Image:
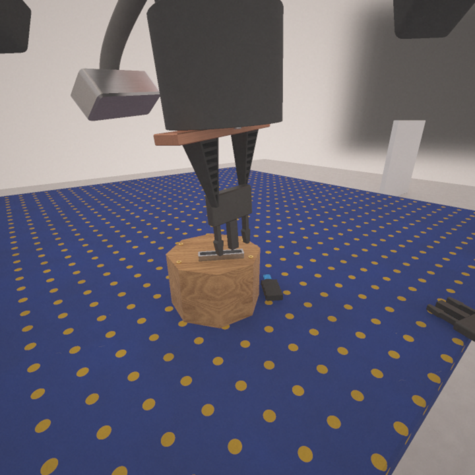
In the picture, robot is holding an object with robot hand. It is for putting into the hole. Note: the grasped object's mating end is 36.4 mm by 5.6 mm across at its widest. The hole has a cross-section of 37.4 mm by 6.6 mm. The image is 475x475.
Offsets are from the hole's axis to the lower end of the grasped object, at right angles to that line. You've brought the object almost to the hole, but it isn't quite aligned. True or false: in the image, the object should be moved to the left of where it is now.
True
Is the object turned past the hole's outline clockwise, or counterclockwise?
counterclockwise
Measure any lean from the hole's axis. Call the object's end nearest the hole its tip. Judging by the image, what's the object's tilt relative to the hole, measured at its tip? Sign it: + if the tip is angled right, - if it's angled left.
3°
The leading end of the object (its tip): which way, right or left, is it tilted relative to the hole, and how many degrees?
Right, 3°
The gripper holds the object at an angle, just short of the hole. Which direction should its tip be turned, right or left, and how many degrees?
Left, 3 degrees
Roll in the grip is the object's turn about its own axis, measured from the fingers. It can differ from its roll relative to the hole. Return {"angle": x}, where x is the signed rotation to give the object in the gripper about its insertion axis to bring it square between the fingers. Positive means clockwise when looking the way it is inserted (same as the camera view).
{"angle": -19}
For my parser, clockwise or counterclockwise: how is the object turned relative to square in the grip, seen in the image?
clockwise
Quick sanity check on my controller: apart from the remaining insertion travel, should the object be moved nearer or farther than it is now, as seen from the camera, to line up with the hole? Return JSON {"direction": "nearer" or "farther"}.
{"direction": "farther"}
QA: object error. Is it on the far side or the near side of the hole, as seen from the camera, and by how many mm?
Near side, 14 mm
